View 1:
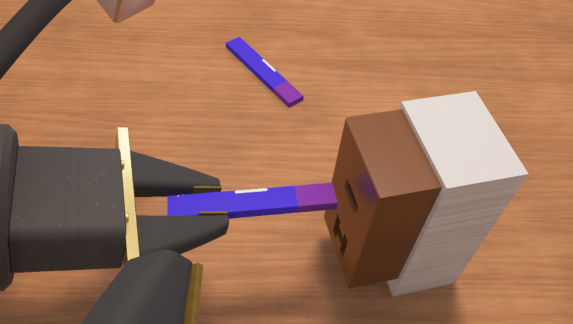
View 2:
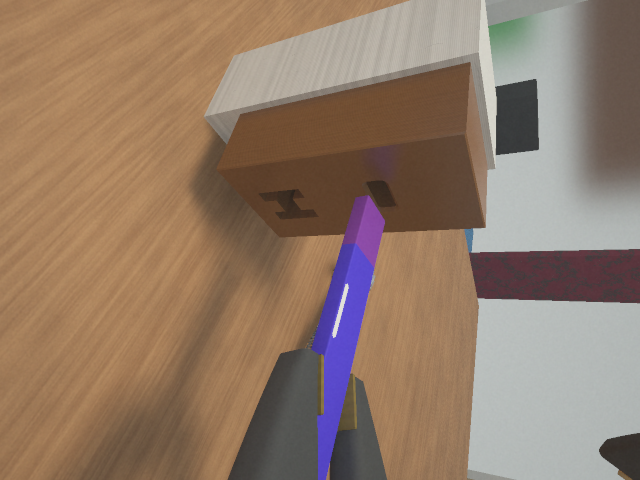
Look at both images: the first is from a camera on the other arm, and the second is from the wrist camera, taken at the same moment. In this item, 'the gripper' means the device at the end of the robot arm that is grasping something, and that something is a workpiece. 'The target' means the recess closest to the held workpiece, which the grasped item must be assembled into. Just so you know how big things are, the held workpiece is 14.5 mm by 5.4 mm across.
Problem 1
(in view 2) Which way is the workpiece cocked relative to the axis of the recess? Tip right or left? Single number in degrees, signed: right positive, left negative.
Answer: 2.8

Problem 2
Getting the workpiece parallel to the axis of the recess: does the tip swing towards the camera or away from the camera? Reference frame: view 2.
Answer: Towards

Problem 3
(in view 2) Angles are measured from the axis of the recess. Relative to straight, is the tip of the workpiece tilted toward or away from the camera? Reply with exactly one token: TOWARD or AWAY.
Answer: AWAY

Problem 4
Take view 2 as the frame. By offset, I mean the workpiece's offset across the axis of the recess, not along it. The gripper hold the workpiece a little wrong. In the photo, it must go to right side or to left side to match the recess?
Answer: Right side

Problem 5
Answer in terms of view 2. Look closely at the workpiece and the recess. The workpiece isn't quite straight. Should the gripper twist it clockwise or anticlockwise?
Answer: clockwise

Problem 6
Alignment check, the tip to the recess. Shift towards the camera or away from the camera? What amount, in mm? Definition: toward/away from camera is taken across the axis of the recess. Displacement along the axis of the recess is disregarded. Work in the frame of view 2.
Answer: Away, 2.3 mm

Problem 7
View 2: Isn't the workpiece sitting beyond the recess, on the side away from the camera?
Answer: No

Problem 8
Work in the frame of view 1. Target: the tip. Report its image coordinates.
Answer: (334, 195)

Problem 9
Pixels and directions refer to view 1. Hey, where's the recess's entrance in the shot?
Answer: (351, 196)

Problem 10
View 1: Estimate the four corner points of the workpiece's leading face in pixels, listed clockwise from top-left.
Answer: (331, 182), (337, 202), (336, 209), (330, 189)

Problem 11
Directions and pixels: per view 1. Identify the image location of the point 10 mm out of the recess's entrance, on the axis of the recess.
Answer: (332, 199)

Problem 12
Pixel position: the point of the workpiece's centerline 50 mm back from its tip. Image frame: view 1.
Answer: (238, 203)

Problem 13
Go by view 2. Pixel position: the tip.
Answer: (370, 210)

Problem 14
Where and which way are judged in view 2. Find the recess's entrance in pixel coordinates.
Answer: (381, 197)

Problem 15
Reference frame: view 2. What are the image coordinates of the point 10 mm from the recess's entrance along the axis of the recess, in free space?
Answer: (376, 219)

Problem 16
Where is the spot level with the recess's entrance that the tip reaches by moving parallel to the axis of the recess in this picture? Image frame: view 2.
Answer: (374, 192)

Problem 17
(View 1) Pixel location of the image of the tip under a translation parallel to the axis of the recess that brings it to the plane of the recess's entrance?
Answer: (348, 193)

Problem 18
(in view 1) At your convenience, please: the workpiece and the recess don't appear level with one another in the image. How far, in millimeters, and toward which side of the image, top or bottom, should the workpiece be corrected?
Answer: Toward the bottom, 1.9 mm

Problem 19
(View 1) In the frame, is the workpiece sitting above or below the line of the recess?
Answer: Above
